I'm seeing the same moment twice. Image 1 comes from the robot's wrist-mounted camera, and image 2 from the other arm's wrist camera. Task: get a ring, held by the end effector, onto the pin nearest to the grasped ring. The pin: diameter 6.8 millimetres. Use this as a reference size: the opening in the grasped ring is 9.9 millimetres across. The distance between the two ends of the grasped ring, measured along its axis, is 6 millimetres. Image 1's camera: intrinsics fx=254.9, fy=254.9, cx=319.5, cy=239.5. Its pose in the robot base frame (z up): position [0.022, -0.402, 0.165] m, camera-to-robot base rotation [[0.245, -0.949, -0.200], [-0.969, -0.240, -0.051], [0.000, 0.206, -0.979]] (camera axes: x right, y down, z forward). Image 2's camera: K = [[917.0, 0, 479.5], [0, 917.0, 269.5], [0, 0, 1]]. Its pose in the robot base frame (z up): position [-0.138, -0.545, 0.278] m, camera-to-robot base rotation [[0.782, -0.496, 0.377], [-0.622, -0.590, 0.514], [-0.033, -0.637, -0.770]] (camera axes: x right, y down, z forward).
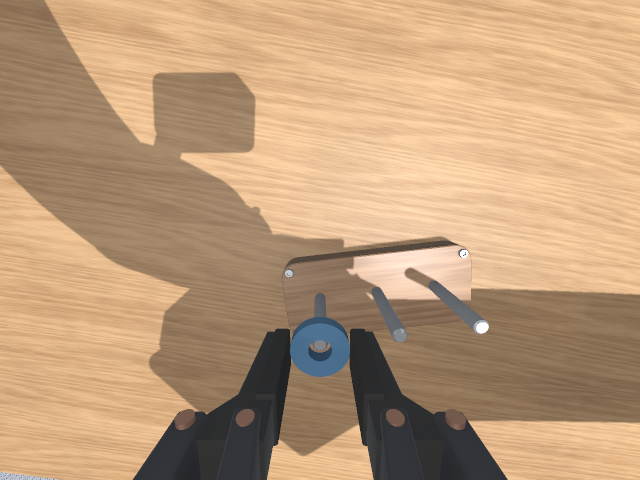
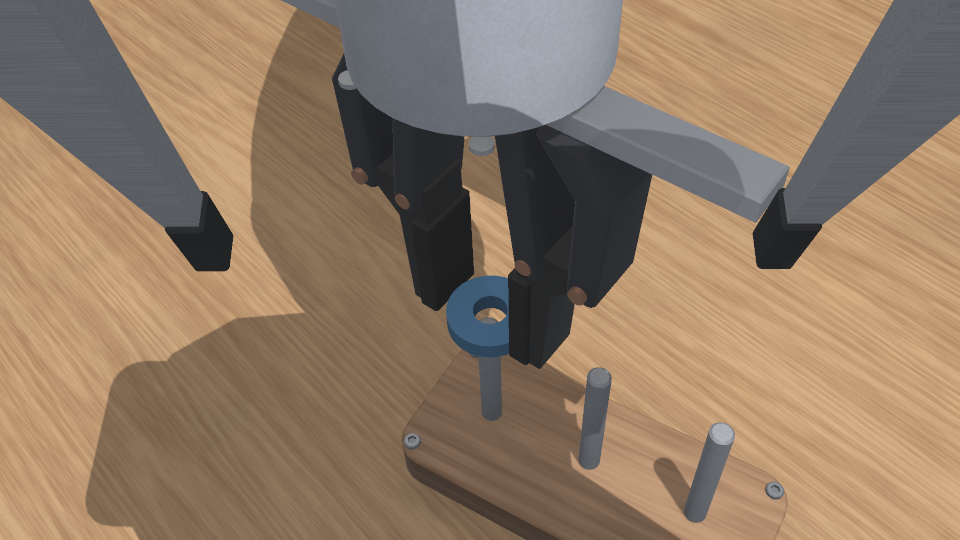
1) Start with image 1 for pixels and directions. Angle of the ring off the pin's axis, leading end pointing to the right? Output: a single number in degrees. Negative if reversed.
0

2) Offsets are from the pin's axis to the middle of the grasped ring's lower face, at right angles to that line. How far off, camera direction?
1.3 mm too close to the camera.

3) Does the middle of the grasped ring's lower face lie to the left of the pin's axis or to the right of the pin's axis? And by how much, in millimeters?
0.0 mm
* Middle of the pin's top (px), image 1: (320, 345)
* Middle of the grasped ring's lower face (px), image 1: (320, 342)
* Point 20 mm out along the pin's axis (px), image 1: (320, 378)
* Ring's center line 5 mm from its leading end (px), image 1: (320, 349)
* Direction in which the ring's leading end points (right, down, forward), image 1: [0.00, -0.21, 0.98]
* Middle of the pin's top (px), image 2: (488, 325)
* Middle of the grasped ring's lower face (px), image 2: (490, 321)
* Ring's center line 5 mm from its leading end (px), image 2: (490, 311)
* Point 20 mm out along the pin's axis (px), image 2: (486, 281)
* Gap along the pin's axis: 0.2 mm
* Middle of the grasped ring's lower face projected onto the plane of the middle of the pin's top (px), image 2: (490, 322)
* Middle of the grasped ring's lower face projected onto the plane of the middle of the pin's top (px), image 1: (320, 342)
